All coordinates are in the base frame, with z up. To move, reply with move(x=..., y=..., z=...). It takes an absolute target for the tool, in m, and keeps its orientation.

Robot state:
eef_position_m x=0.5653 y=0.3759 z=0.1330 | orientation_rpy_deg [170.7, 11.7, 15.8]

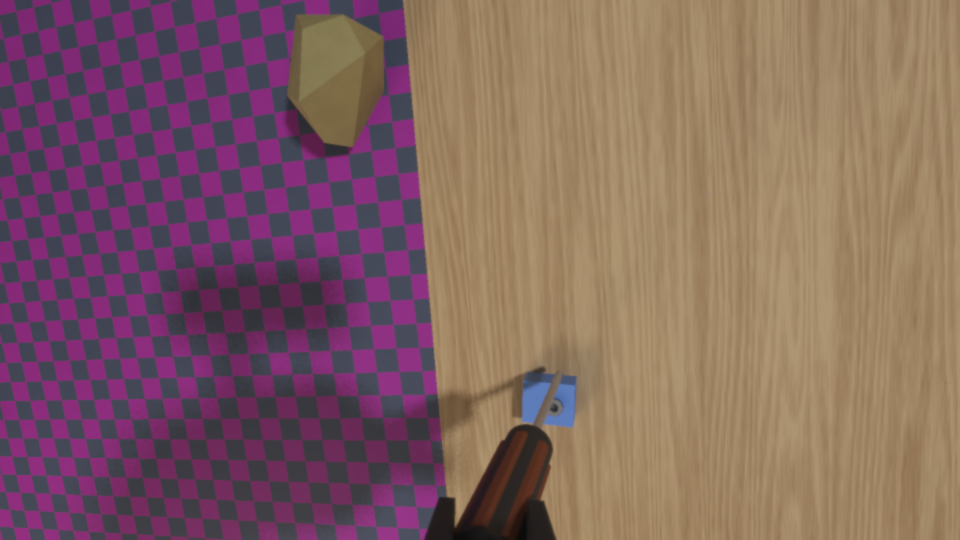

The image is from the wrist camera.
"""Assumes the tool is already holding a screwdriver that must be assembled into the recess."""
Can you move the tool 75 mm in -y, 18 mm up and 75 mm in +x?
move(x=0.6403, y=0.3009, z=0.1510)
